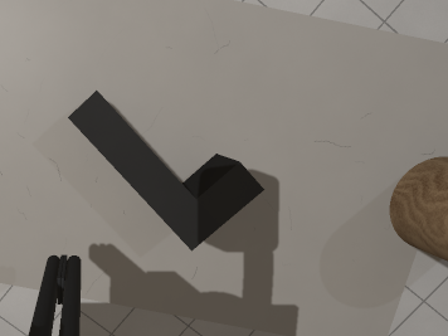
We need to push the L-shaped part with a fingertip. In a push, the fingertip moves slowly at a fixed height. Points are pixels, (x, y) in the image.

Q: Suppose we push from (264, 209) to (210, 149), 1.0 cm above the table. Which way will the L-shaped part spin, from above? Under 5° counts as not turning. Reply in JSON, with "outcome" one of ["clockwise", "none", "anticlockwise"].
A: {"outcome": "anticlockwise"}
